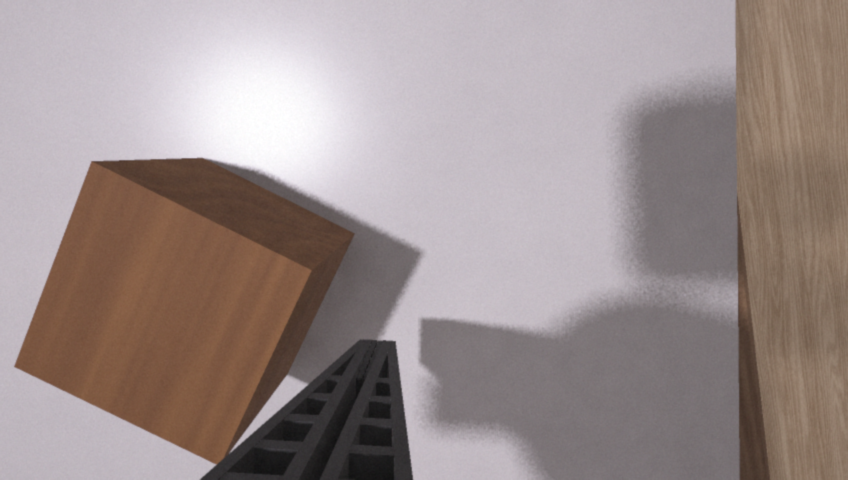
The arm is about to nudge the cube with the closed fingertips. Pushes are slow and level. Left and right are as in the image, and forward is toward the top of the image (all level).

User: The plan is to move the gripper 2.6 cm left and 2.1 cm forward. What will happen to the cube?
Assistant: It slides, and turns counterclockwise by about 25° (seen from above).

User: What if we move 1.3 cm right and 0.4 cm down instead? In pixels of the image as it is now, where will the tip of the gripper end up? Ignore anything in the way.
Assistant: (427, 361)

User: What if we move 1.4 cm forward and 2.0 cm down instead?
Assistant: (386, 293)
